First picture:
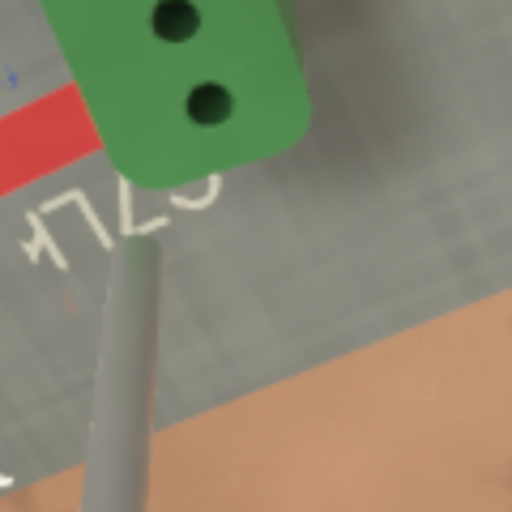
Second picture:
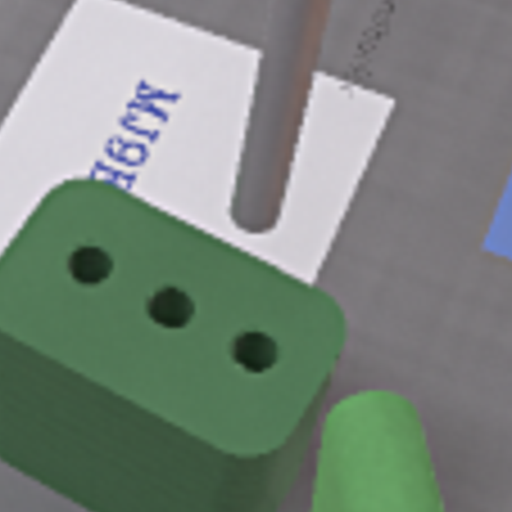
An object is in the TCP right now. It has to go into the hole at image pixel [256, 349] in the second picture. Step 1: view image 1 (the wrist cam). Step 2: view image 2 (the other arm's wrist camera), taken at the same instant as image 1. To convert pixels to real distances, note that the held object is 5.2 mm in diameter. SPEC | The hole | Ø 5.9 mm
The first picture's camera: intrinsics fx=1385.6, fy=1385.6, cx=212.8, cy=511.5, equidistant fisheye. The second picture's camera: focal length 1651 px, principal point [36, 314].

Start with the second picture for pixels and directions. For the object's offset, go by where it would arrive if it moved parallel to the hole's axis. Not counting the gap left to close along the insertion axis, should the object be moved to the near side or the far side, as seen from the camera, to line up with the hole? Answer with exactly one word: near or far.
far
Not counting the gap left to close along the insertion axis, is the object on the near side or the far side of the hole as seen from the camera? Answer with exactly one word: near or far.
near
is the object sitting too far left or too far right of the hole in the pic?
too far left
